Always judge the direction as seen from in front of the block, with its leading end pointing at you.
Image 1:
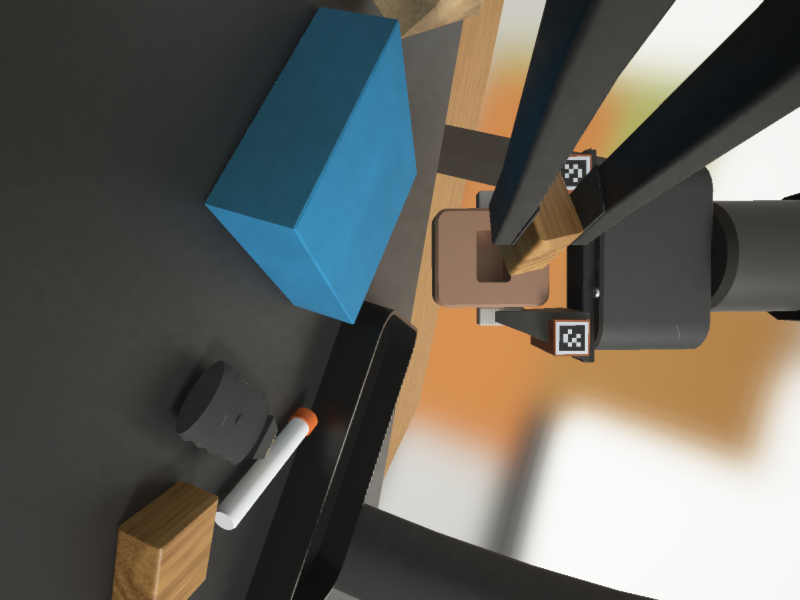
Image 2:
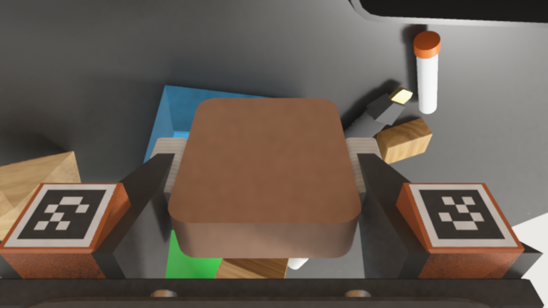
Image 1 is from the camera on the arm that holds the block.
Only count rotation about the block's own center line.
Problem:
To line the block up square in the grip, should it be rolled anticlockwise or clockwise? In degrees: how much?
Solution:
13° anticlockwise
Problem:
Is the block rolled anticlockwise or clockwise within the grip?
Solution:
clockwise
